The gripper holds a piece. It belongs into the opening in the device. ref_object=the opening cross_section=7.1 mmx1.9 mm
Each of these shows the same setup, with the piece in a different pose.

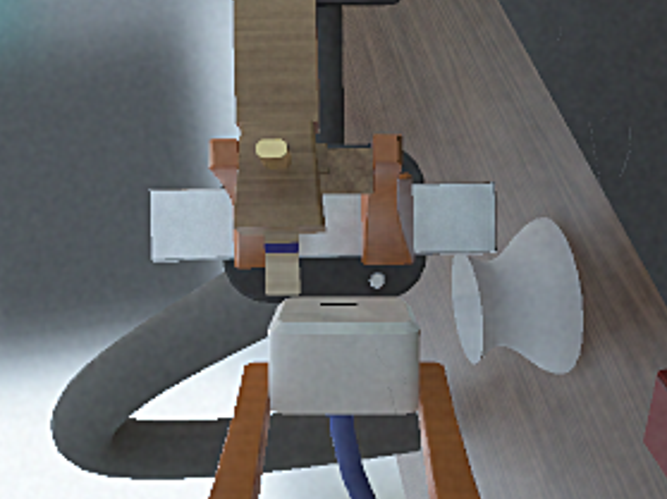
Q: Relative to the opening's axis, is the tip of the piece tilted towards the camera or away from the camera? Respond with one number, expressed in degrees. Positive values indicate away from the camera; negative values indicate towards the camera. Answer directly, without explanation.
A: -11
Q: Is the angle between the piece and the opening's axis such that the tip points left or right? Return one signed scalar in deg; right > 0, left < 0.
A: 1
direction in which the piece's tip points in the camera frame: [0.02, 1.00, 0.01]

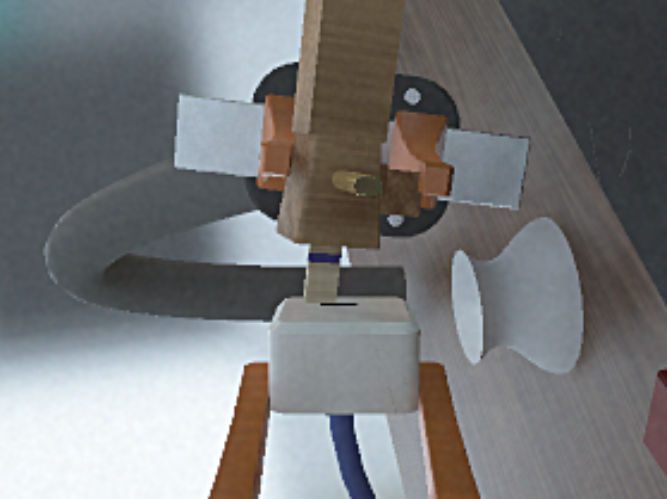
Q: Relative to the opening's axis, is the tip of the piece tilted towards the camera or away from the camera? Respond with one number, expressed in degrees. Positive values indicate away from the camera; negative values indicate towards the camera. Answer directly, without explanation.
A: 2
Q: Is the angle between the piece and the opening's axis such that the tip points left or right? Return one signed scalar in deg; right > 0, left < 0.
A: -7
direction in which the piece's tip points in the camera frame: [-0.12, 0.97, 0.23]

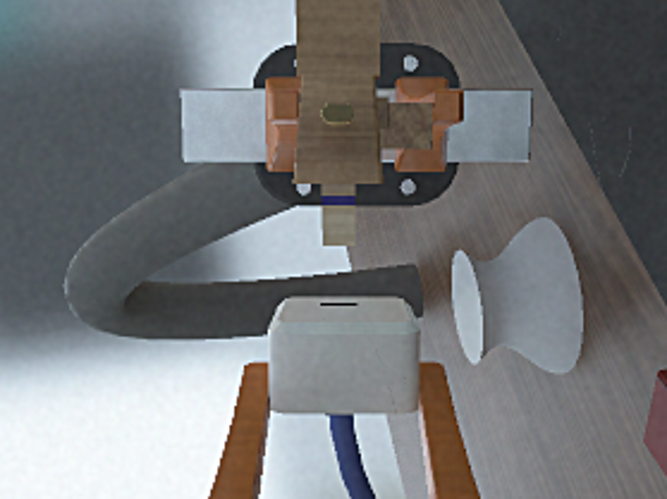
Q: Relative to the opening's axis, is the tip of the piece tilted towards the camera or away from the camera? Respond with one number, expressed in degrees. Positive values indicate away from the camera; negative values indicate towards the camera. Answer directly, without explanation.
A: 0
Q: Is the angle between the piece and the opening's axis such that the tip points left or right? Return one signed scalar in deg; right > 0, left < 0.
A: 0
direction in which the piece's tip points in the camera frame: [0.00, 0.98, 0.20]

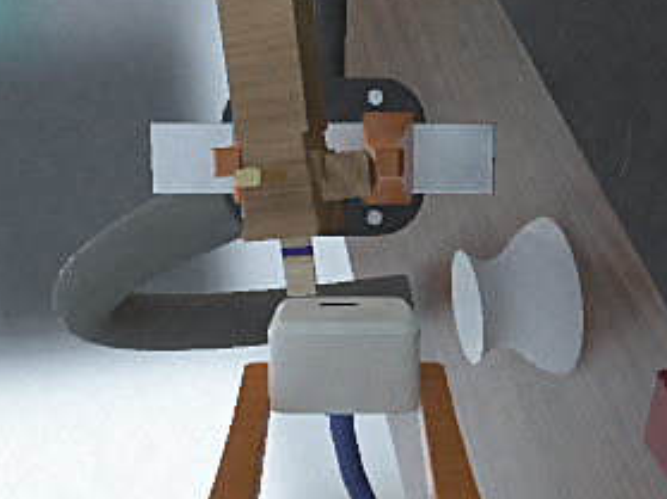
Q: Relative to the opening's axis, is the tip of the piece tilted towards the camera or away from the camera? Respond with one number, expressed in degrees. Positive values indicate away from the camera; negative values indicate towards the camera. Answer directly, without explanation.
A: -1
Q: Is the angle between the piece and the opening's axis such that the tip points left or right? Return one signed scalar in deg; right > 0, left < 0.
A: 7
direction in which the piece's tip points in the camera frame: [0.12, 0.98, 0.19]

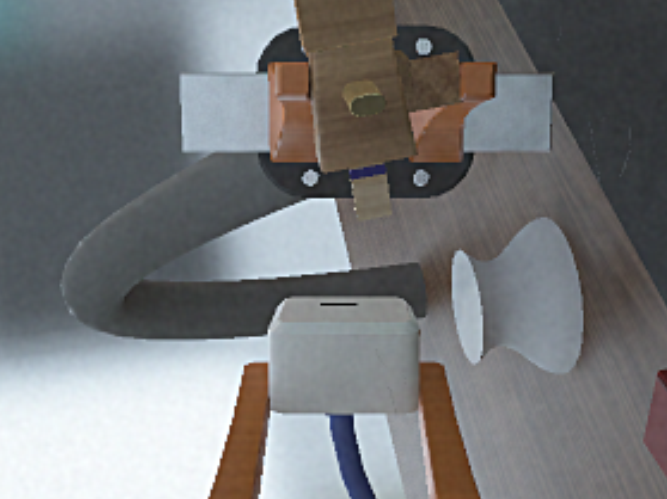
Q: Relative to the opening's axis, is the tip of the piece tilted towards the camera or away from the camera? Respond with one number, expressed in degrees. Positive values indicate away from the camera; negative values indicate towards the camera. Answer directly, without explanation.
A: 16
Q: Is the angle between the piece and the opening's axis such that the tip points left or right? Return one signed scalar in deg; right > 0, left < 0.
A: 9
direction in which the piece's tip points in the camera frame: [0.16, 0.87, 0.46]

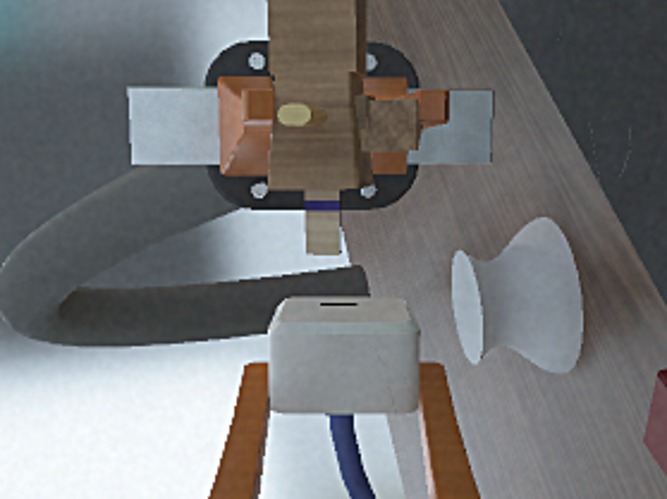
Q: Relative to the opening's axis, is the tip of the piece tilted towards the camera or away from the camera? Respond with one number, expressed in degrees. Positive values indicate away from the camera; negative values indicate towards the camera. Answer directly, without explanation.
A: 0
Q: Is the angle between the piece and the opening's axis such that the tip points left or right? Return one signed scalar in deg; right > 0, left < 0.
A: 1
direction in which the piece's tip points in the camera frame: [0.02, 0.98, 0.21]

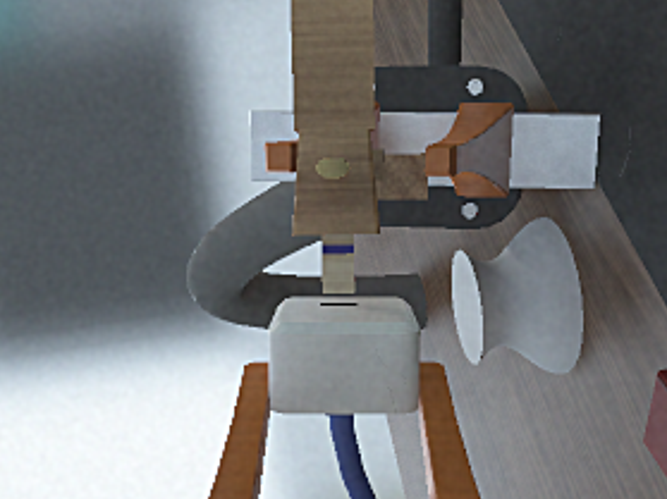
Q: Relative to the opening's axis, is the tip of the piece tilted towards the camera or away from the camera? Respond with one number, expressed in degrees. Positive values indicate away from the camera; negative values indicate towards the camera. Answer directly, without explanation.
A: -2
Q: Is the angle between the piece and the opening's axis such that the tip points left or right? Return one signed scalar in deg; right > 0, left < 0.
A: 1
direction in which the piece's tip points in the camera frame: [0.02, 0.99, 0.17]

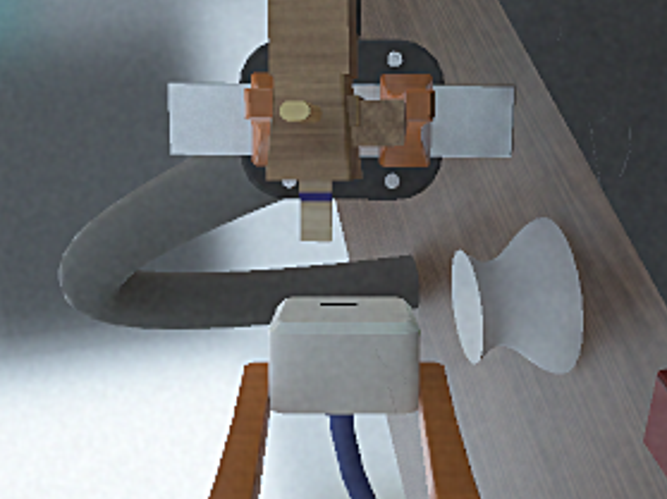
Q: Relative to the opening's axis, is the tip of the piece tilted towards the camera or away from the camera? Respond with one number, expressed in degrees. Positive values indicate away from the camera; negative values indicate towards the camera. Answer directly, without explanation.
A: -1
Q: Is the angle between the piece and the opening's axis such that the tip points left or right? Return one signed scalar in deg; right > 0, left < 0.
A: 0
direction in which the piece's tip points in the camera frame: [0.01, 0.98, 0.19]
